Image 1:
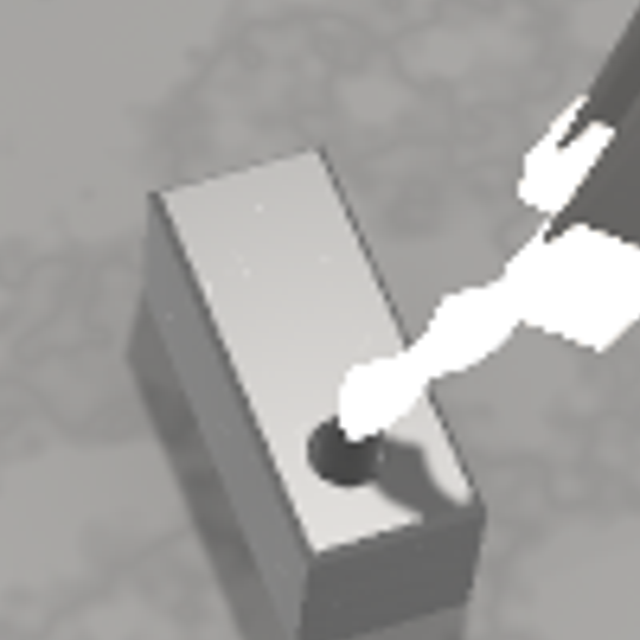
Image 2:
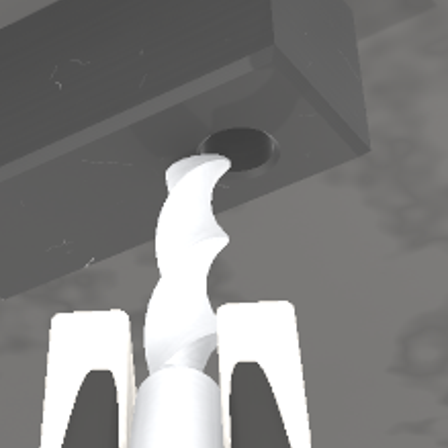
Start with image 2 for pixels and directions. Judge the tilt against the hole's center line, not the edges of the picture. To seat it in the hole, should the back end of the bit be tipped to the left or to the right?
right
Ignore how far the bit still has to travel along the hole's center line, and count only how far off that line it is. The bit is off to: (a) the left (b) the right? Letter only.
a
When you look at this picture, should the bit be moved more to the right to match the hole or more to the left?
right
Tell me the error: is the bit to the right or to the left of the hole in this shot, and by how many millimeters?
To the left, 5.2 millimeters
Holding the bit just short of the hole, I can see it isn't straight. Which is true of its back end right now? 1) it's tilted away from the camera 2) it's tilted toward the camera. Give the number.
2
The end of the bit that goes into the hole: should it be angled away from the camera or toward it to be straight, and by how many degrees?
Toward the camera, 29°
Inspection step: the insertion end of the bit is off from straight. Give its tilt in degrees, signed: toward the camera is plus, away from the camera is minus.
-29°
